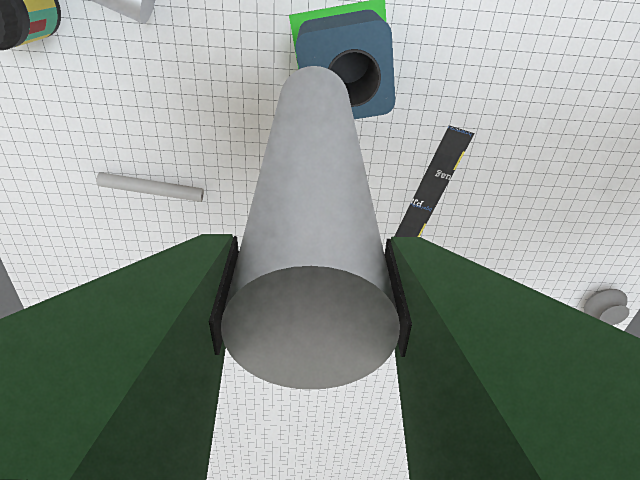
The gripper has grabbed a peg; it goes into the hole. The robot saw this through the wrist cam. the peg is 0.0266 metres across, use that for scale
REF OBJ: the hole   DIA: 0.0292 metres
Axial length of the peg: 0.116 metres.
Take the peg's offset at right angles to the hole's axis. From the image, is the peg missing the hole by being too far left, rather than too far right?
Yes

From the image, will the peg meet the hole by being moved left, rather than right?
No

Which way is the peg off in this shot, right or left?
It's off to the left.

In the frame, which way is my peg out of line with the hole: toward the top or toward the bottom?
top
